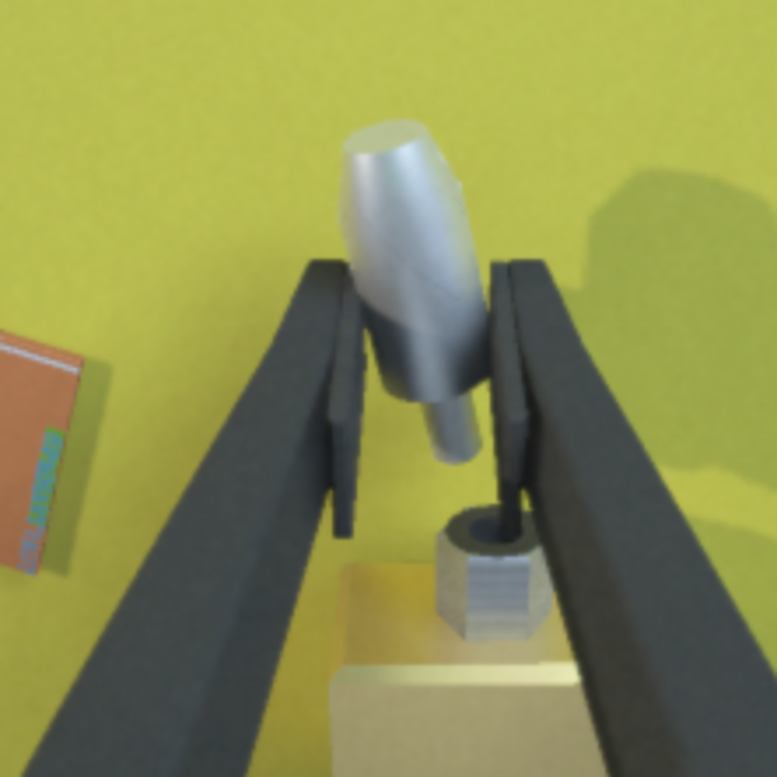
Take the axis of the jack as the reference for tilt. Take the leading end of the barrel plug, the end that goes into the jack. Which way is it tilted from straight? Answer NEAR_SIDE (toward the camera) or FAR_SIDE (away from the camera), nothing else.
FAR_SIDE
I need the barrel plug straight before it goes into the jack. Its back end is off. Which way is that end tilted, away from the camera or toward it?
Toward the camera.
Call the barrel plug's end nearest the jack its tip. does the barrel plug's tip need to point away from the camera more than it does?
no
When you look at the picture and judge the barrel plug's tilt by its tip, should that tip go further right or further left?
The tip should go further left.
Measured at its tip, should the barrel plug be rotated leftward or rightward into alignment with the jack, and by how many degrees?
Leftward, 11.3°
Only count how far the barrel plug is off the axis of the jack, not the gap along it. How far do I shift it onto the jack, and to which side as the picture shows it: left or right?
4.2 mm to the right
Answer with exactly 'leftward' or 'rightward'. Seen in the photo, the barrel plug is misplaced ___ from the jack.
leftward
